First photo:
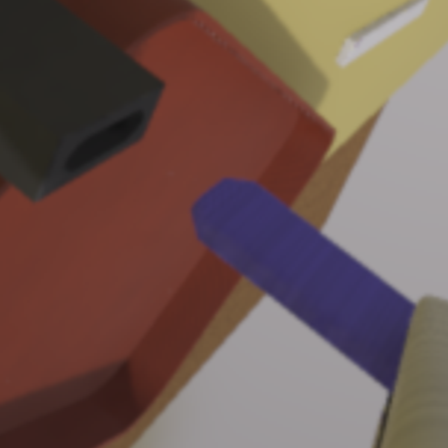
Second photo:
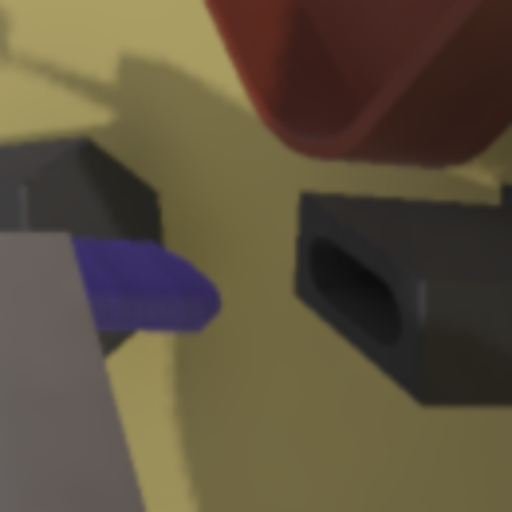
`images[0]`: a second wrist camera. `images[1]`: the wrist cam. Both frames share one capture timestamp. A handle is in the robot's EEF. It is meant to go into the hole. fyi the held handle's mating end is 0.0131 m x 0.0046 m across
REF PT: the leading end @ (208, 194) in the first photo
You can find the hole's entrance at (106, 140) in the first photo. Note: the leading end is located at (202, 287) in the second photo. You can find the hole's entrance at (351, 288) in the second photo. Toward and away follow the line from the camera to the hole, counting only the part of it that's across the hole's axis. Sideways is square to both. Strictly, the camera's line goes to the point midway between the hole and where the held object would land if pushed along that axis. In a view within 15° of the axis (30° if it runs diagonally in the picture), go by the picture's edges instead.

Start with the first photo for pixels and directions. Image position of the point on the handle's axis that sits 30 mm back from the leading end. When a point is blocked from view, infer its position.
(359, 311)
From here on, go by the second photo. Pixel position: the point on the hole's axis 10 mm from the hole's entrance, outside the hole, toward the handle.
(281, 285)
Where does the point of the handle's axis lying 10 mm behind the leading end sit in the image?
(126, 283)
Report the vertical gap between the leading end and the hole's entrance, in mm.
19.2 mm
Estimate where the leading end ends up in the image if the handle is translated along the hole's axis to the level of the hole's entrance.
(337, 292)
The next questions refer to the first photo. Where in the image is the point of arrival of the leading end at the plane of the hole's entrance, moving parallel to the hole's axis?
(121, 125)
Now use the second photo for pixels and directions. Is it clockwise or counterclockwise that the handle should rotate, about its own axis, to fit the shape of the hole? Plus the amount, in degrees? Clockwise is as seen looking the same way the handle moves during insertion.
0 deg
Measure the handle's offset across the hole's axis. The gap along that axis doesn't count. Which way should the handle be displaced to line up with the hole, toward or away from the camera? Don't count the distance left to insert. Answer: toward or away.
toward
